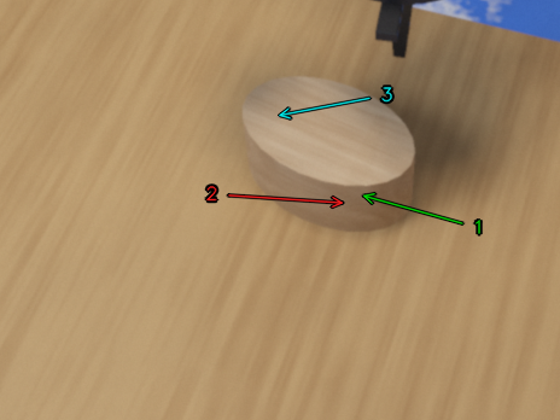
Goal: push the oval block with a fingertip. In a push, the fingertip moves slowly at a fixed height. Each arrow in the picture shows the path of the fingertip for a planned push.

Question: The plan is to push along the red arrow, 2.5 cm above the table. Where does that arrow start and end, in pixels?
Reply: From (228, 195) to (341, 202)

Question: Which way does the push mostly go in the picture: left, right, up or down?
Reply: right

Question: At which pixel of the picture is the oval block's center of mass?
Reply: (328, 153)

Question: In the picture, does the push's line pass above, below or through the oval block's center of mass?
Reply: Below it

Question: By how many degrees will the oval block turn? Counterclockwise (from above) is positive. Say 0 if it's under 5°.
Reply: 7
